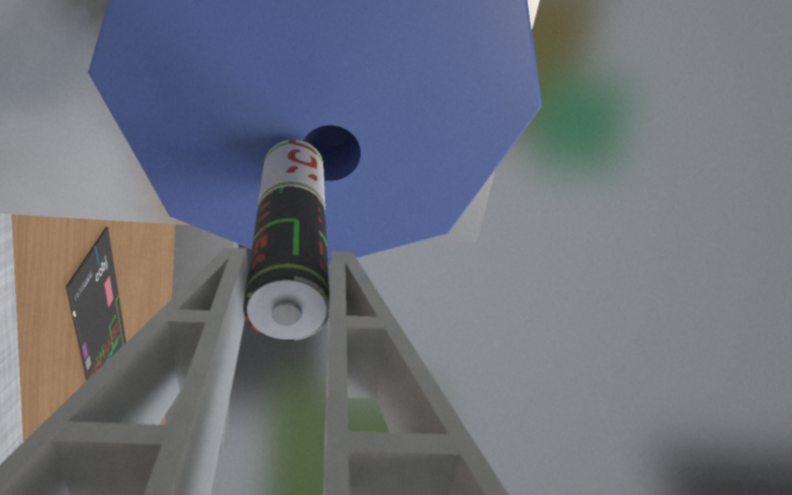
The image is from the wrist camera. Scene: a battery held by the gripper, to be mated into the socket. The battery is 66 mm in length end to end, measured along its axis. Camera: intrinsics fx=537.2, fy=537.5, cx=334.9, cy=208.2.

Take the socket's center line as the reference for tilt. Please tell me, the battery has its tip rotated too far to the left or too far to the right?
Too far to the left.
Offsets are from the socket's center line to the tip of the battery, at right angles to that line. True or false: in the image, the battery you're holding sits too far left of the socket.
True
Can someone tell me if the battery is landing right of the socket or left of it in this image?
It's landing left of it.
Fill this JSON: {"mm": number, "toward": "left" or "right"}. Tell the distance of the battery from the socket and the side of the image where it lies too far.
{"mm": 11, "toward": "left"}
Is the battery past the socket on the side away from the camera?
Yes
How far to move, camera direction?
3 mm toward the camera.
